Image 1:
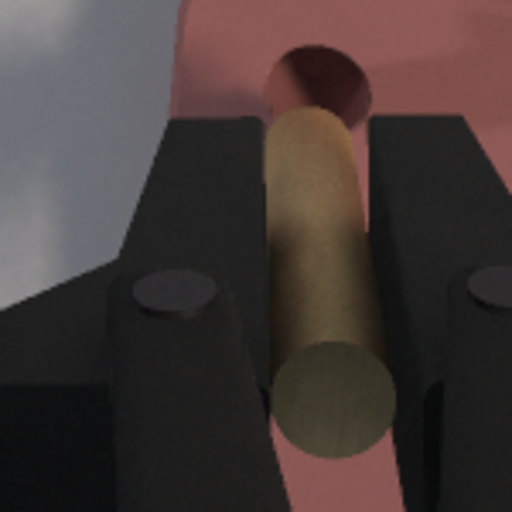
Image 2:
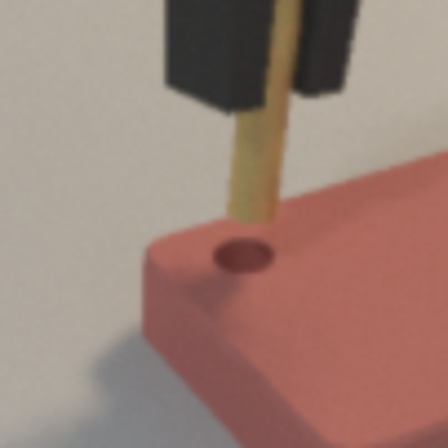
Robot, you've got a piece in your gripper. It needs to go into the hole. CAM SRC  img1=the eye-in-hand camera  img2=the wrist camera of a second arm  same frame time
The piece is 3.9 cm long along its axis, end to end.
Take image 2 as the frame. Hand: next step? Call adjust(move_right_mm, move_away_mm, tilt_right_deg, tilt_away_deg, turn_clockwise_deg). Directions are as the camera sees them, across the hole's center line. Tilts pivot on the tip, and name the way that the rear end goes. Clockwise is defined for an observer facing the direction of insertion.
adjust(-0.8, 0.9, -2, -12, 0)
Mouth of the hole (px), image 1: (317, 93)
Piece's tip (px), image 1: (308, 149)
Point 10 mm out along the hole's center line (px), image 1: (305, 149)
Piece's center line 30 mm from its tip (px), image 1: (325, 323)
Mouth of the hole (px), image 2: (243, 255)
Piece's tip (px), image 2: (251, 214)
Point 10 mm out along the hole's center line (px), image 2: (247, 199)
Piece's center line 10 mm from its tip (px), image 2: (258, 150)
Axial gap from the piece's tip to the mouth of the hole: 7.9 mm
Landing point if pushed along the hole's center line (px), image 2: (248, 258)
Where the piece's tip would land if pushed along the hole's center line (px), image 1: (317, 105)
